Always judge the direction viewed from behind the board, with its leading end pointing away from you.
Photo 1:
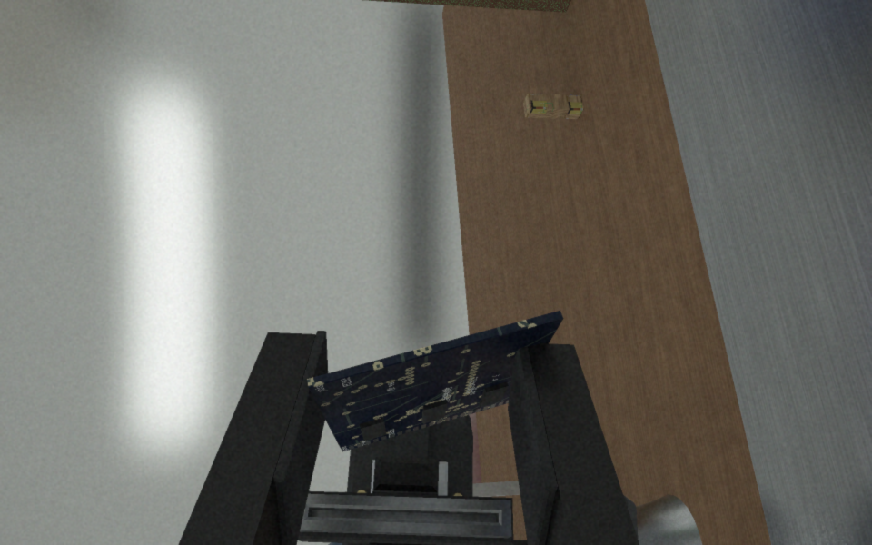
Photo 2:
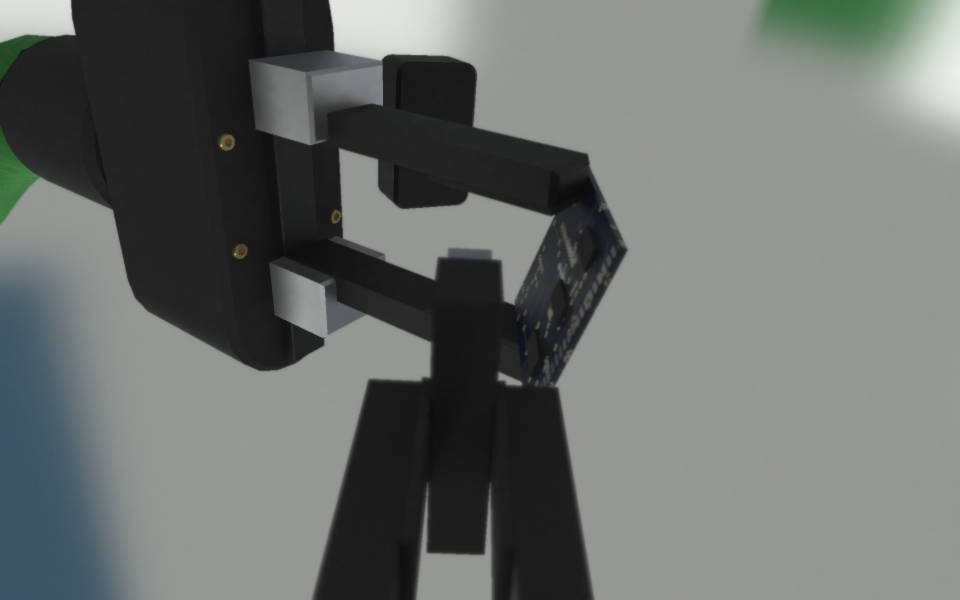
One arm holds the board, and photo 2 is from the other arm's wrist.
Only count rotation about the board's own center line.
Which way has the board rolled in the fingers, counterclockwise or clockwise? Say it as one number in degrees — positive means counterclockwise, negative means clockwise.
+18

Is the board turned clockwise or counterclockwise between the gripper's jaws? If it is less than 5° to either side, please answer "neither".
counterclockwise
